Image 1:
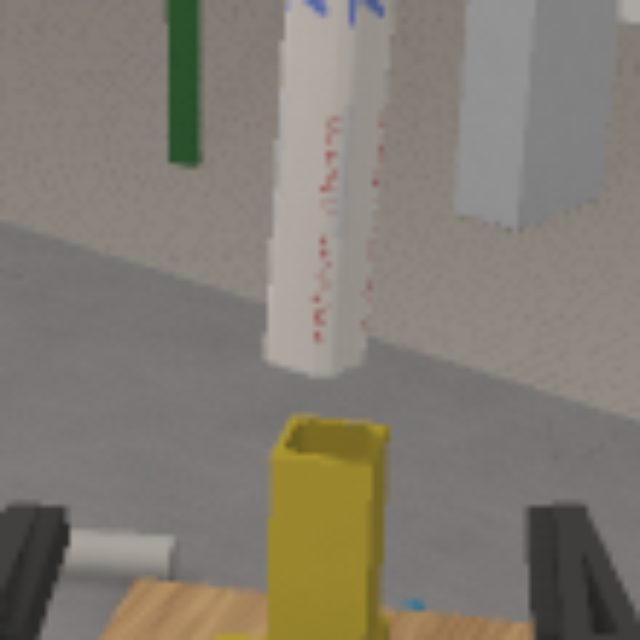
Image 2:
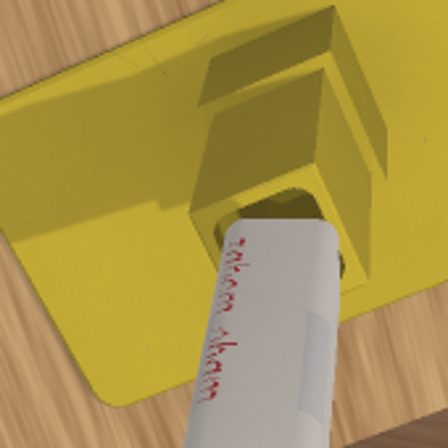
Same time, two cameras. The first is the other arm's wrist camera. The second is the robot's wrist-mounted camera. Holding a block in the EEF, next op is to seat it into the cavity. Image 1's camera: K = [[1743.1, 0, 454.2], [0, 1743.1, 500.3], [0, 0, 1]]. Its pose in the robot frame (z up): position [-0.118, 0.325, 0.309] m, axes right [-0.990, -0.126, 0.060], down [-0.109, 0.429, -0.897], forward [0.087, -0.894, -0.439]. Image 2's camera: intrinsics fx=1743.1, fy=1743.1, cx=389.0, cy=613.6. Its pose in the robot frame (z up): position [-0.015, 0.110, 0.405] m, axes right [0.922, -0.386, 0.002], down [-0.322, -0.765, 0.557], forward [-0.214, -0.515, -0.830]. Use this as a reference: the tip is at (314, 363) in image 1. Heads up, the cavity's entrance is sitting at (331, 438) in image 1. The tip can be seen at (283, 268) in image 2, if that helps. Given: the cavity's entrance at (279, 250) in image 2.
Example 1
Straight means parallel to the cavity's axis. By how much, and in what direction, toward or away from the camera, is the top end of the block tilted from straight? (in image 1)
2° away from the camera
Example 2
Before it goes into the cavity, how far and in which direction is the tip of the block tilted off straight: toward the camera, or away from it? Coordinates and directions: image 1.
2° toward the camera
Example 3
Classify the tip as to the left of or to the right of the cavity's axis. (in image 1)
left
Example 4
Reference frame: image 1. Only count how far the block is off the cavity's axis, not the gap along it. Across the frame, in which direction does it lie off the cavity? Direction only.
left
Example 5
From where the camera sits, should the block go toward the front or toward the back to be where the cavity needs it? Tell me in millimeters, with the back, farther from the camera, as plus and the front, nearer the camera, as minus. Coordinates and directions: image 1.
+2.6 mm
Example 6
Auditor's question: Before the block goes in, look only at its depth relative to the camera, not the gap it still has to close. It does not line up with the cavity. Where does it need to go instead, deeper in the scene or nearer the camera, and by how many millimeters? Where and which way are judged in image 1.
Deeper in the scene, 2.6 mm
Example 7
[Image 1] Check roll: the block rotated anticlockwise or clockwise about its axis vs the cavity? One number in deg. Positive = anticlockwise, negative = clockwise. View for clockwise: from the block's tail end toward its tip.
-23
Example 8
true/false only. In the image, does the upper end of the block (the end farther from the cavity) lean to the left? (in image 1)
false
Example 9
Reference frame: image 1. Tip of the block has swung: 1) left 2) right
1
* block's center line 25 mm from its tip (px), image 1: (324, 230)
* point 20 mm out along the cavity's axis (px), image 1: (334, 338)
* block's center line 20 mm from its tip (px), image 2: (273, 341)
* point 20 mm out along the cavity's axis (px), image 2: (272, 309)
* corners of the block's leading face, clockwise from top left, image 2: (232, 222), (331, 222), (333, 312), (237, 312)
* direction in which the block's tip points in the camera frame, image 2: [0.01, -0.60, 0.80]
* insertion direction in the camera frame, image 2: [0.00, -0.56, 0.83]
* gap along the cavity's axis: 16.0 mm
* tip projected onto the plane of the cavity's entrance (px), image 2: (289, 222)
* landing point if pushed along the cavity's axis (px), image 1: (312, 443)
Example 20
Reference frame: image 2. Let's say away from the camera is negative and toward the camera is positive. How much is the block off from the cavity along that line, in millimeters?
+4.2 mm
